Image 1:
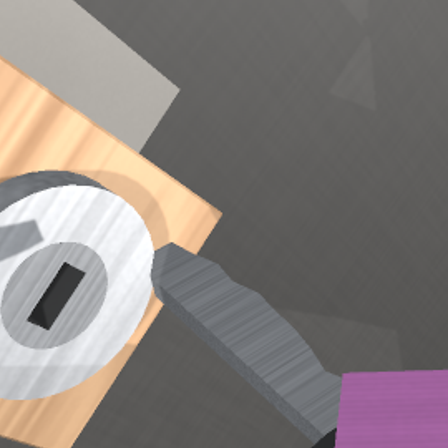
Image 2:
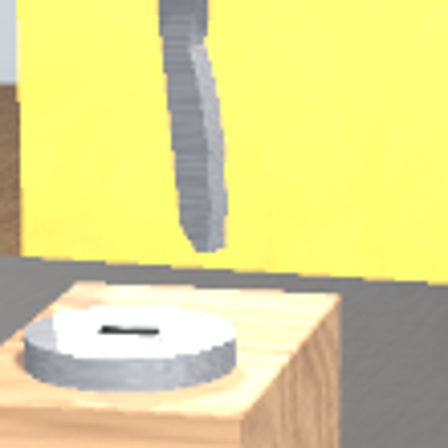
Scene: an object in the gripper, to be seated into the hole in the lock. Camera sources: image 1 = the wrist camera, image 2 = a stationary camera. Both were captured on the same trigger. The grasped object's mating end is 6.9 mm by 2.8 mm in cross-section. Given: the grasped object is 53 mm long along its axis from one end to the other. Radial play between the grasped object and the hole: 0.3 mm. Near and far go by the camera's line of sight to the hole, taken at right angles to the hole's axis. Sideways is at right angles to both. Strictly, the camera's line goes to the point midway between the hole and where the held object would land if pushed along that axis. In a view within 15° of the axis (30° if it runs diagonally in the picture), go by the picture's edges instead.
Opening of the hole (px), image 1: (56, 296)
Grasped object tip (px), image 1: (165, 256)
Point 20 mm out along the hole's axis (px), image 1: (166, 382)
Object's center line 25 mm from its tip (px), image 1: (315, 388)
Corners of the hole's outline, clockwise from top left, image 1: (64, 261), (86, 273), (48, 330), (25, 320)
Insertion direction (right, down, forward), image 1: [-0.72, -0.45, 0.53]
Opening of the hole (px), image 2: (128, 331)
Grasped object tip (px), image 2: (210, 250)
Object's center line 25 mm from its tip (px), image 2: (189, 44)
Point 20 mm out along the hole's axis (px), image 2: (126, 171)
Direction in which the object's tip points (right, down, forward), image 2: [0.14, 0.97, 0.20]
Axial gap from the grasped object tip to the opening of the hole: 11 mm
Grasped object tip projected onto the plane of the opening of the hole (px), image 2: (211, 335)
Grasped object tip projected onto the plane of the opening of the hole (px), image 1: (107, 217)

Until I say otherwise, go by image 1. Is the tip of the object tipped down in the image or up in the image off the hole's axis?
Up

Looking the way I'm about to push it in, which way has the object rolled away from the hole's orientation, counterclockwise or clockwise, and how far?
Clockwise, 34°.

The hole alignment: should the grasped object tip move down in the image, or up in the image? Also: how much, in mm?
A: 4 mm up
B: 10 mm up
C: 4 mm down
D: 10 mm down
D

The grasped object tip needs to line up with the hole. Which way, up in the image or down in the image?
Down

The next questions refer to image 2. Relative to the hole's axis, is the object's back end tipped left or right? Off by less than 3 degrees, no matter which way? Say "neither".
Left

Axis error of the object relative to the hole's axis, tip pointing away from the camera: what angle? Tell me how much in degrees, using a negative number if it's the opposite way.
-1

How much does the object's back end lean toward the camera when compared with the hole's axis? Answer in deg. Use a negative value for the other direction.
-1
